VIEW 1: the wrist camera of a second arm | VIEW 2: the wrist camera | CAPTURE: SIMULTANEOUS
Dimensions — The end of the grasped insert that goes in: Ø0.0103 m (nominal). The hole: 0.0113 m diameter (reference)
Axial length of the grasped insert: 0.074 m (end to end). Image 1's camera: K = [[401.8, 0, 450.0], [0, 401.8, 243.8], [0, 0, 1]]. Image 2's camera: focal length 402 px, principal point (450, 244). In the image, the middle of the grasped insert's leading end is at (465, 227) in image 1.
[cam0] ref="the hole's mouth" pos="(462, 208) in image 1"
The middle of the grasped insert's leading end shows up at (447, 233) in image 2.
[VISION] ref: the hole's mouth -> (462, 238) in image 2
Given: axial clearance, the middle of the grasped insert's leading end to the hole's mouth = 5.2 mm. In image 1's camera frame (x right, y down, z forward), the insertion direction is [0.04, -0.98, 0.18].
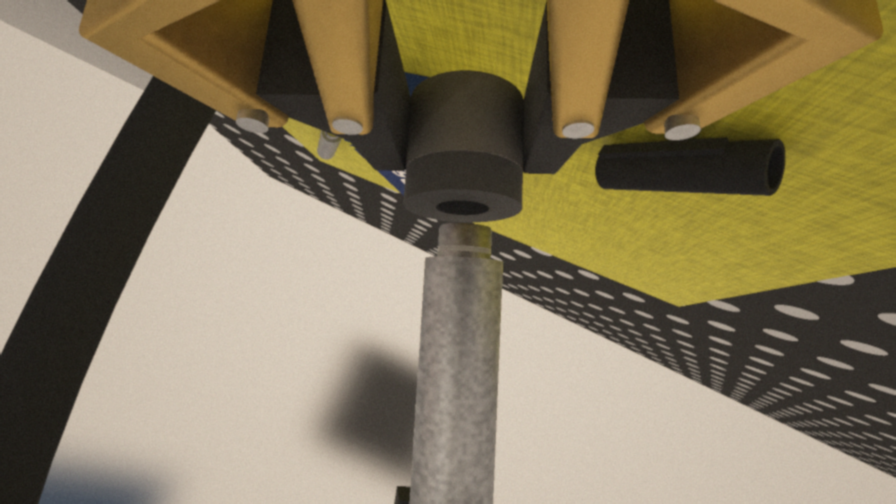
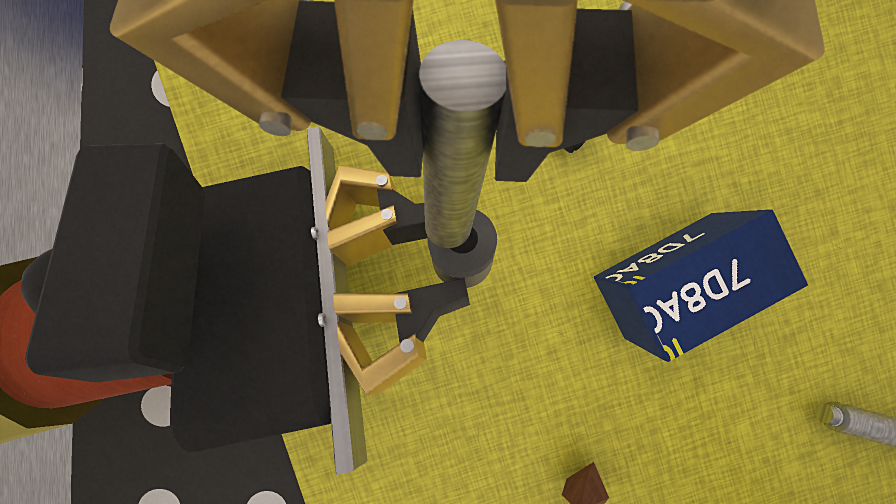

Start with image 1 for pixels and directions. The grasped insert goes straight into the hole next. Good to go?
No. Swing the grasped insert's rear end 4° toward the camera, pivoting on its tip. Shift the grasped insert 0.8 mm left and 5.0 mm away from the camera. Then slide it straight in.
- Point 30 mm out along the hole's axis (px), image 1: (456, 355)
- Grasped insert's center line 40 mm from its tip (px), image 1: (454, 440)
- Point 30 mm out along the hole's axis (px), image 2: (461, 201)
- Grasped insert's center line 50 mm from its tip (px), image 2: (455, 153)
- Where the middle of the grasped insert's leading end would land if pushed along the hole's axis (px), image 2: (448, 238)
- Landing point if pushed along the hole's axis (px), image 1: (466, 201)
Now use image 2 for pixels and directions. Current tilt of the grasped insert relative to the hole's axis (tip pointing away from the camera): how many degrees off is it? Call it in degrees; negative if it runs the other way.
0
